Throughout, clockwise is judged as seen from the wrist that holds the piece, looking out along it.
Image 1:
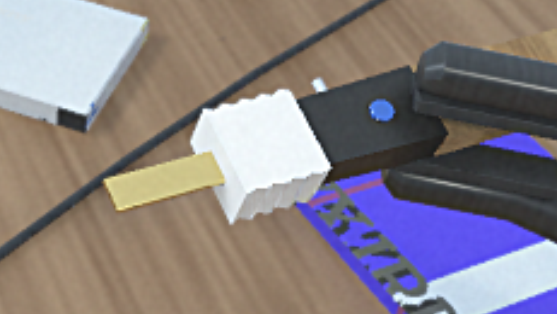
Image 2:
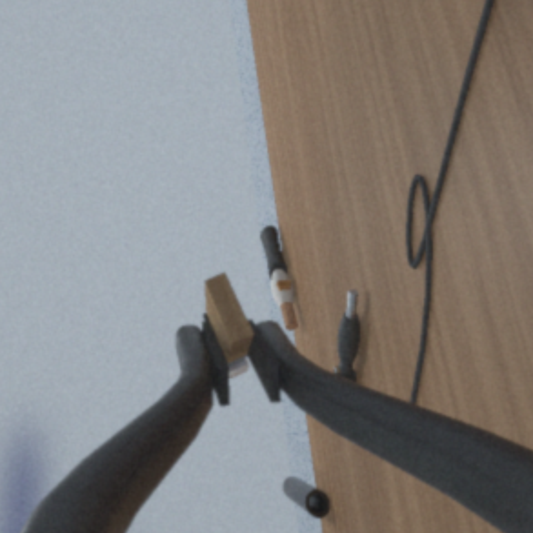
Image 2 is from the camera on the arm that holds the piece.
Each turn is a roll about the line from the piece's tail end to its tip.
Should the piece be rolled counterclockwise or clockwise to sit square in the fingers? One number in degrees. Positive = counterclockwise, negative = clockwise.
-18
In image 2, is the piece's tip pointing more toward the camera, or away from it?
Away
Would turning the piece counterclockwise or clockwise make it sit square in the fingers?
Clockwise
